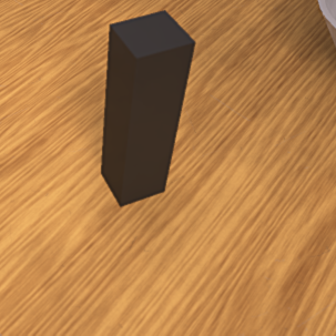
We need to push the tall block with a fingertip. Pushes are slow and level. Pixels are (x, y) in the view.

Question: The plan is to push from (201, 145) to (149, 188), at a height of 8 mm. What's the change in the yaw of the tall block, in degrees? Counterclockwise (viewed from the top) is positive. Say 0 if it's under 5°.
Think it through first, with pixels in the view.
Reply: In the view, it goes mostly left.
The center of mass is at (140, 118). Projected to the push's height, it's at (133, 171).
The push's line passes below the center of mass.
Pushing left, below the center of mass, turns it clockwise.
Answer: -36
